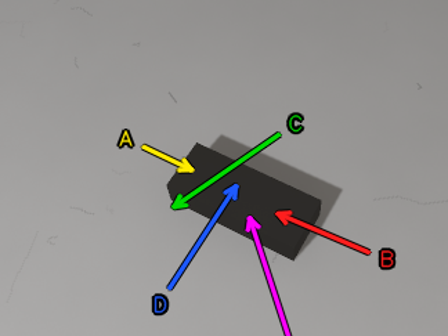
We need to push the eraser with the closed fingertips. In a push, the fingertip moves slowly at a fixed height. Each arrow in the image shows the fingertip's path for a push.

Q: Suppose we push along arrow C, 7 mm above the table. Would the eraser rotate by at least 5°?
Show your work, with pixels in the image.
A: The push goes from (278, 134) to (174, 206).
In the image, it goes mostly left.
The center of mass is at (243, 200).
The push's line passes above the center of mass.
Pushing left, above the center of mass, turns it counterclockwise.
Answer: Yes.
